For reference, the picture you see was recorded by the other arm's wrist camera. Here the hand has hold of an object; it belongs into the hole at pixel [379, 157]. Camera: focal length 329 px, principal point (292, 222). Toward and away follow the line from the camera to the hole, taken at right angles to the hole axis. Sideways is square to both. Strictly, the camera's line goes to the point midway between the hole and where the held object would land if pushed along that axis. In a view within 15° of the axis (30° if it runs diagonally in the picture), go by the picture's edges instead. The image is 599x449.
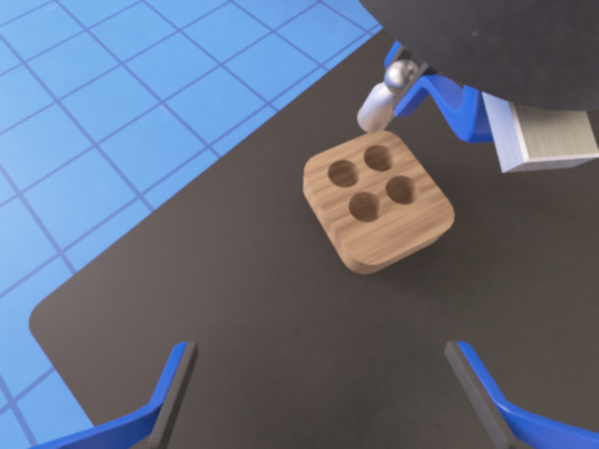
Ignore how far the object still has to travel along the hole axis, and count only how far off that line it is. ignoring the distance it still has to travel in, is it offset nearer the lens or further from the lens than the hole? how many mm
further from the lens, 12.5 mm

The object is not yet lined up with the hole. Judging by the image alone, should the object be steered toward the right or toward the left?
Toward the right

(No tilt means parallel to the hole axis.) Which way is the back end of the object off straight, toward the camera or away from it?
Toward the camera, by 9°.

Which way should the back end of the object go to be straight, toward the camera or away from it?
Away from the camera, by 9°.

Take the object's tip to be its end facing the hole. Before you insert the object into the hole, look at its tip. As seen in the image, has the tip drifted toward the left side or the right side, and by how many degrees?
The left side, 12 degrees
